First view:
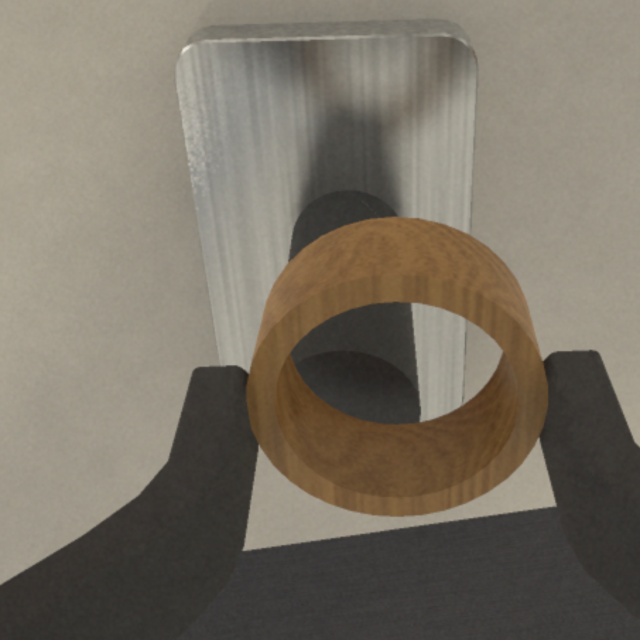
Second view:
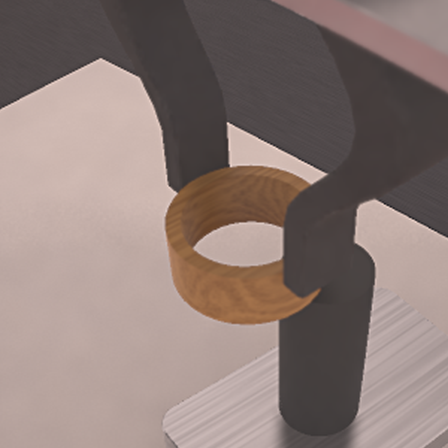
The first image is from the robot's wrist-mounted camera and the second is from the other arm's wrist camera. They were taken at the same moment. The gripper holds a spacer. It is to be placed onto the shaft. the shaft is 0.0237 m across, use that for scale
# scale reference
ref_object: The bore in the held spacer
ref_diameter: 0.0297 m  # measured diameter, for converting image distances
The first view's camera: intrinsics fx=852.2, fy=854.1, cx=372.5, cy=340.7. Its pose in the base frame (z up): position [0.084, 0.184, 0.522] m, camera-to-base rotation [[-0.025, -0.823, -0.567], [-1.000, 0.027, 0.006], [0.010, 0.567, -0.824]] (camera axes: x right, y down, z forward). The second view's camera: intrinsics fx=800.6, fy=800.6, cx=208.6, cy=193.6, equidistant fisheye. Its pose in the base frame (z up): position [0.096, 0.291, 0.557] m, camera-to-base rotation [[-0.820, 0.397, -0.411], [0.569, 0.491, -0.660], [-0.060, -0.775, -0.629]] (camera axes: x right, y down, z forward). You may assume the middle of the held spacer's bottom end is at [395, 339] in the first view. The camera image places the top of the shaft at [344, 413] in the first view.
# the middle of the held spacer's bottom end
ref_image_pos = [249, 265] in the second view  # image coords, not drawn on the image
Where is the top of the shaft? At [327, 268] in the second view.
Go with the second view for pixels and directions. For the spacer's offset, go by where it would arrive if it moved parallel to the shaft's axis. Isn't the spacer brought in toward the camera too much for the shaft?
Yes
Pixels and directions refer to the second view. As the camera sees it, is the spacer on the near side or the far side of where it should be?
the near side
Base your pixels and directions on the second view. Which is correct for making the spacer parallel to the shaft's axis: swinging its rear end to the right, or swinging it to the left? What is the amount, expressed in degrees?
0°
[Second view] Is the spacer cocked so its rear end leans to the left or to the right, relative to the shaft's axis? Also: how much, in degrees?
0°
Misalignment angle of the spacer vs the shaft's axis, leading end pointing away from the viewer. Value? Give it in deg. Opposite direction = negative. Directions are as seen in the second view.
2
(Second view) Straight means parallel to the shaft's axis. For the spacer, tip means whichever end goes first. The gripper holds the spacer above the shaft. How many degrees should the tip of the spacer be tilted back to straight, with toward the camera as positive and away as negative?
+2°
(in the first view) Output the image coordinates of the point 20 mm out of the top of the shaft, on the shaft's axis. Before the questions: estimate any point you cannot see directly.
[341, 508]
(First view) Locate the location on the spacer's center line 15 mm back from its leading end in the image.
[396, 405]
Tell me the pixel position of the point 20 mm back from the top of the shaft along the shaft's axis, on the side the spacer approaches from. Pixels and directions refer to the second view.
[330, 205]
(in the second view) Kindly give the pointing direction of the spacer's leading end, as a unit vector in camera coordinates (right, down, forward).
[0.07, 0.75, 0.66]
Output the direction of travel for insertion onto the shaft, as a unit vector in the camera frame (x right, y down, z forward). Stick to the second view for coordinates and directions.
[0.06, 0.78, 0.63]
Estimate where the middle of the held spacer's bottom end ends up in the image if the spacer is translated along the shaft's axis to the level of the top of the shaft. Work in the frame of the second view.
[249, 282]
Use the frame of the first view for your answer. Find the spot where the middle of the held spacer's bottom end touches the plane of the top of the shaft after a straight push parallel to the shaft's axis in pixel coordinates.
[394, 315]
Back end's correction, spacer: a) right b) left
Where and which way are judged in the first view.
a
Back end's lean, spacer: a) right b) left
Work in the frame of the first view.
b
